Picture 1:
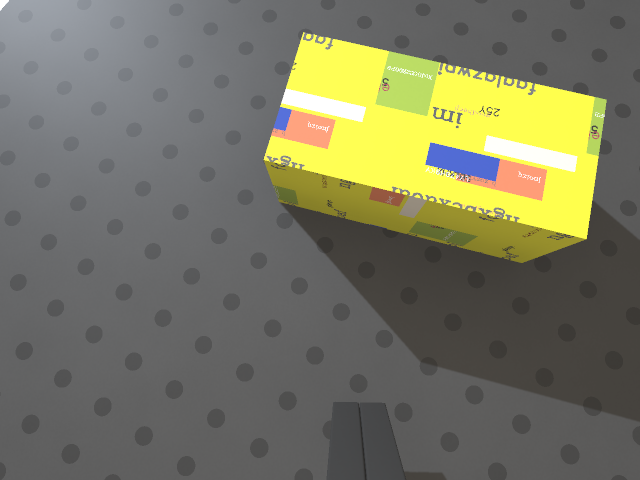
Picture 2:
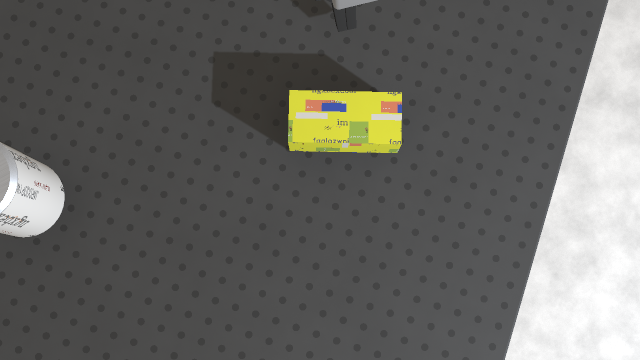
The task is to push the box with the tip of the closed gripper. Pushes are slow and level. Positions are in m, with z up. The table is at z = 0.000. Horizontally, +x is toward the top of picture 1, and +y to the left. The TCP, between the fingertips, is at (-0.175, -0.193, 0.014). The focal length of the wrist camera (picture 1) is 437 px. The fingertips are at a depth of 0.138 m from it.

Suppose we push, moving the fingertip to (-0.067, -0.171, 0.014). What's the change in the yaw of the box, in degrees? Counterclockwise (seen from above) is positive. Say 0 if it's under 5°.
-34

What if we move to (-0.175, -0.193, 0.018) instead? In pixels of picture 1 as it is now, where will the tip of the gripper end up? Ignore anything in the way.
(359, 419)

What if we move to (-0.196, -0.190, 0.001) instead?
(346, 478)
